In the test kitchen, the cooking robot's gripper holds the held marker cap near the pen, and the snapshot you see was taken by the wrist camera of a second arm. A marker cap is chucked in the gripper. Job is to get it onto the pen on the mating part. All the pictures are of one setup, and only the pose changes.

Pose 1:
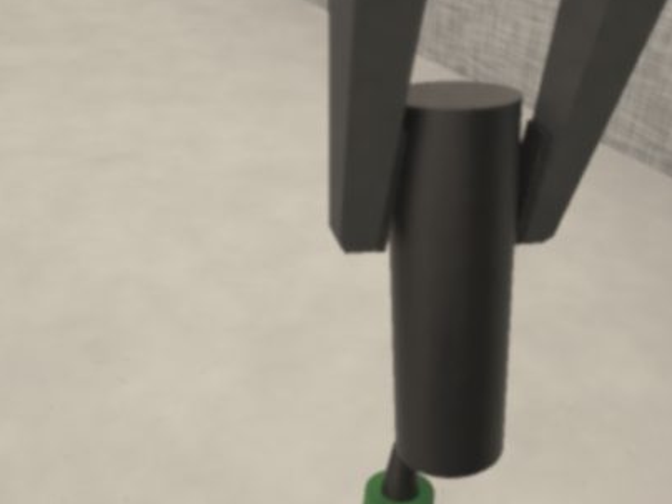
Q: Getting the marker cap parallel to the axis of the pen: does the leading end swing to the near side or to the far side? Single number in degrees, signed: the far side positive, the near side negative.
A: -3
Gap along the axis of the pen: 1.0 mm

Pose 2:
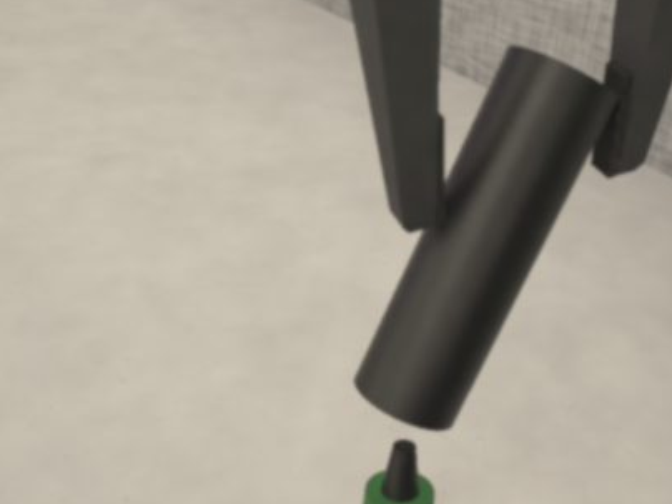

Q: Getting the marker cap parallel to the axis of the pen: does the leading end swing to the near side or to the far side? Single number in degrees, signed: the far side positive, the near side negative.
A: 12

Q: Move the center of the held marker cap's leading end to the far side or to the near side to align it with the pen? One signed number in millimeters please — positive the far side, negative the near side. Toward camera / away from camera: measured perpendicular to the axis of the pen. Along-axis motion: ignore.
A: -1.2
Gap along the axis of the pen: 6.1 mm

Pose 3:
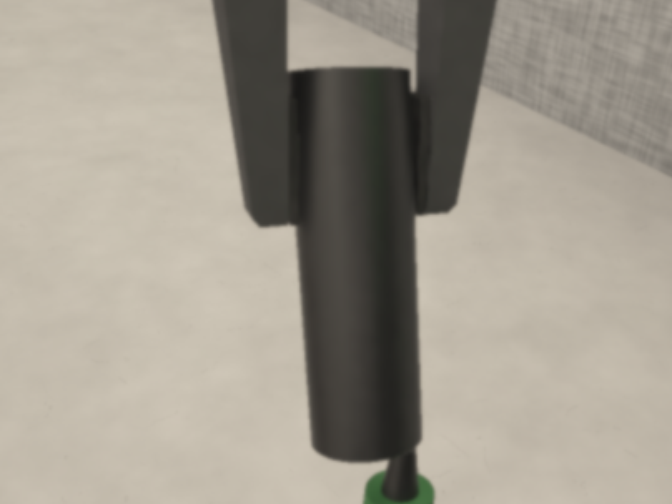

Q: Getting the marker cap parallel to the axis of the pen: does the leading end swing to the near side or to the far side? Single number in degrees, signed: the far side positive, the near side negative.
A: 11

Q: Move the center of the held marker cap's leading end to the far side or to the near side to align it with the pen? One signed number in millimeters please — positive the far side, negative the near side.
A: 1.9
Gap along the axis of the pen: 1.8 mm

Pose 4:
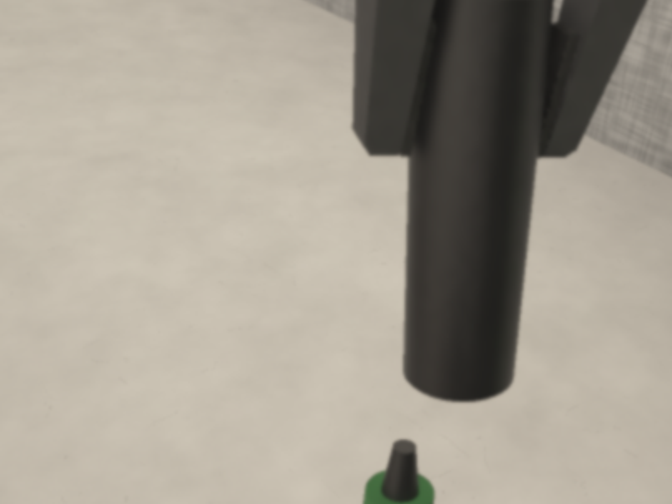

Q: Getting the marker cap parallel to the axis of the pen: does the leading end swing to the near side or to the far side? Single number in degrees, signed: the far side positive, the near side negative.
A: -2

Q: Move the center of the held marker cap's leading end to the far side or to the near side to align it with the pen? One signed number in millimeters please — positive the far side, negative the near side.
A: -2.1
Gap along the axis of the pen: 11.1 mm

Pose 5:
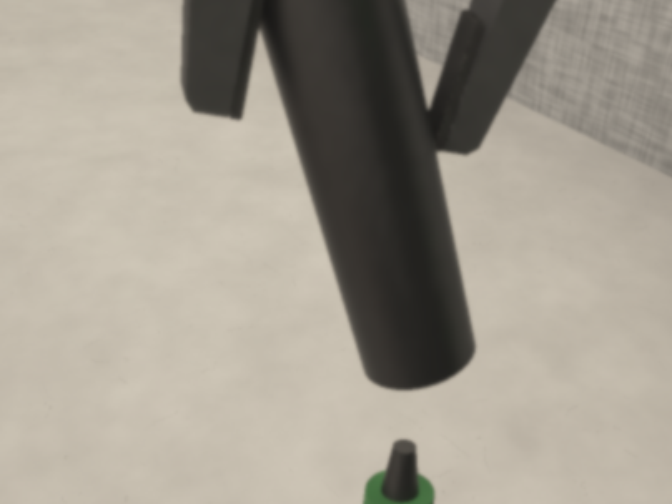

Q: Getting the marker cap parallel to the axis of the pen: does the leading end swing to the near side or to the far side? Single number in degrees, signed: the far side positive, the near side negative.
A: -7

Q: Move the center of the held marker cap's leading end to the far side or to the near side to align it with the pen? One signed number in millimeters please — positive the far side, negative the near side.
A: 0.2
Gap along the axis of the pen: 14.1 mm
